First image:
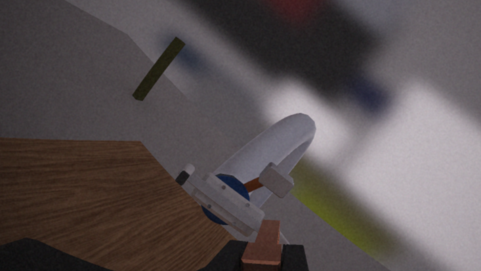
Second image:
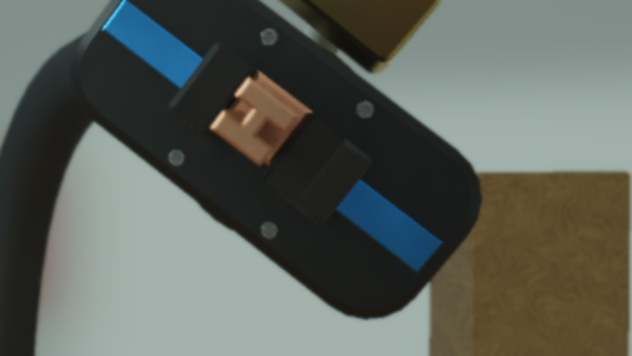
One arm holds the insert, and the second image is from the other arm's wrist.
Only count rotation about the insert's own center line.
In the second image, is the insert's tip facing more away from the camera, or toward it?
Toward
